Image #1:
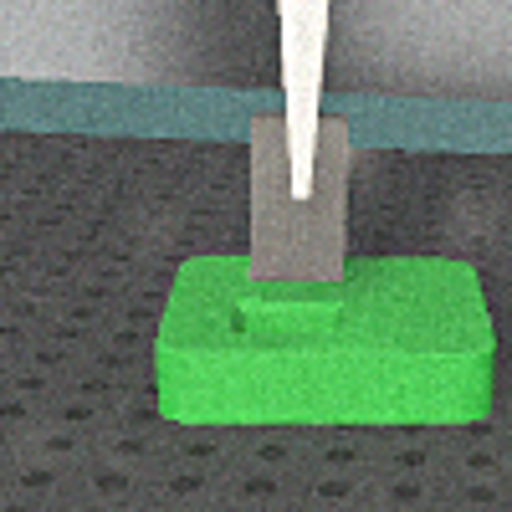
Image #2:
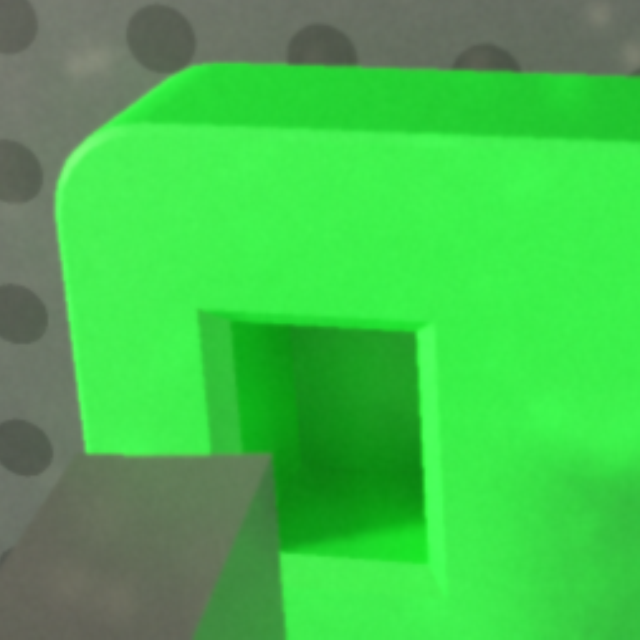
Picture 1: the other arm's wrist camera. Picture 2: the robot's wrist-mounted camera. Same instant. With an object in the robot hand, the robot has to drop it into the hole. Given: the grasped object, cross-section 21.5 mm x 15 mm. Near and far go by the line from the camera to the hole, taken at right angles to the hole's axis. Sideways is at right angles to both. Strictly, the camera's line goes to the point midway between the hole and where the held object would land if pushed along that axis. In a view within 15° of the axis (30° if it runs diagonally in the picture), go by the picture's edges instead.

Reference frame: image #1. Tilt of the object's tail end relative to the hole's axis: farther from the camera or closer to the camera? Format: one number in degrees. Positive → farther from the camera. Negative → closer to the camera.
6

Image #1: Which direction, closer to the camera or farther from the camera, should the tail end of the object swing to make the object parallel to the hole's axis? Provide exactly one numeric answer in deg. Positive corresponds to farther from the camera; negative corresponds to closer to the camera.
-6

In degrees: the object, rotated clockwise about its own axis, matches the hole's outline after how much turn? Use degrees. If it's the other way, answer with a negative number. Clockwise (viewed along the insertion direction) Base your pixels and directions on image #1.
0

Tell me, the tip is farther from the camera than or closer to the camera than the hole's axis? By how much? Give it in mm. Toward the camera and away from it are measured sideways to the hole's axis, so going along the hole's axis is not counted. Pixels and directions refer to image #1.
closer, 6.9 mm

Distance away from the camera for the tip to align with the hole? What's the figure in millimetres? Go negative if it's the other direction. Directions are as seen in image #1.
6.9
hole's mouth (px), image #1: (288, 316)
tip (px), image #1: (297, 274)
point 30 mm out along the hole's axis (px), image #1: (289, 198)
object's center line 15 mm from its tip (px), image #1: (298, 212)
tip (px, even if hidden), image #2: (188, 569)
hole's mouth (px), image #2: (324, 457)
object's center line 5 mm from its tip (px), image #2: (169, 611)
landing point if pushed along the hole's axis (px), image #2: (250, 474)
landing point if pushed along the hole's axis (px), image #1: (296, 327)
